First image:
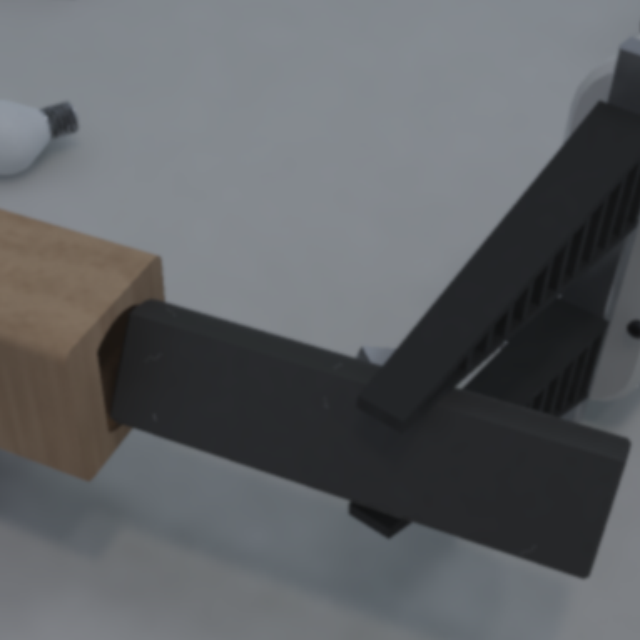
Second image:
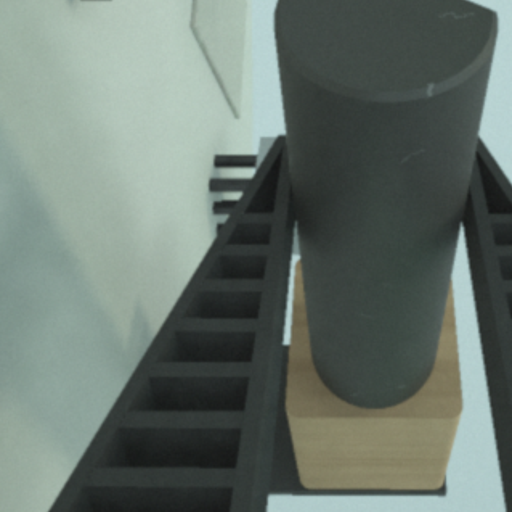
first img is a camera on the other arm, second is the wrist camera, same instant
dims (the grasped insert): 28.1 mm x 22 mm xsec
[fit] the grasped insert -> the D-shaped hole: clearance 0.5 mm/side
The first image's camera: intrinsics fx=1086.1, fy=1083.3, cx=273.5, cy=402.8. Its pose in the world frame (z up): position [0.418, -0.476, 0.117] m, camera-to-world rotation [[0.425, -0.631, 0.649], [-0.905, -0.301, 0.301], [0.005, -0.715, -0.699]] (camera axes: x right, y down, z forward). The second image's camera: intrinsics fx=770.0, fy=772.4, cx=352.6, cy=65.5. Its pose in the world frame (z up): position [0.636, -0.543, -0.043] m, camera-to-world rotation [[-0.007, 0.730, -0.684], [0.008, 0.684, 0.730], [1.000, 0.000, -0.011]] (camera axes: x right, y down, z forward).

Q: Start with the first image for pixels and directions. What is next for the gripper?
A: Turn the grasped insert 31.8 deg counterclockwise, as seen from its back end. Shift the grasped insert 2.5 mm down in the image and 2.4 mm towards the camera. Then slide it straight in.
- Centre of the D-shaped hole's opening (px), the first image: [123, 369]
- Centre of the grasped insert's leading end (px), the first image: [134, 360]
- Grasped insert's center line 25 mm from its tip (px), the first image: [239, 393]
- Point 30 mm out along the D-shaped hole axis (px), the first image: [249, 411]
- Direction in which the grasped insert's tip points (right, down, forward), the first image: [-0.91, -0.29, 0.29]
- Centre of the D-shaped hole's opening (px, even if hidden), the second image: [373, 331]
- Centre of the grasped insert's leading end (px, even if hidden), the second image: [373, 344]
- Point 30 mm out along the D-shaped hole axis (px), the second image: [375, 265]
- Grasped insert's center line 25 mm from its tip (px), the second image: [375, 293]
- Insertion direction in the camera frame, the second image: [0.01, 0.68, 0.73]
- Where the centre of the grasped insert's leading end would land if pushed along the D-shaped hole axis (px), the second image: [373, 346]
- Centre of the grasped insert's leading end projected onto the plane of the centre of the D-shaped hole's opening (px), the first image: [132, 359]

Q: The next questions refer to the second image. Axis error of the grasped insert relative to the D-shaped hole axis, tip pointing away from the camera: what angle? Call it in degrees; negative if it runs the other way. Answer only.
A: +0.9

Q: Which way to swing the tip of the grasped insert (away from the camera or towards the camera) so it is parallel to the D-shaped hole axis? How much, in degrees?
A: 0.9 deg towards
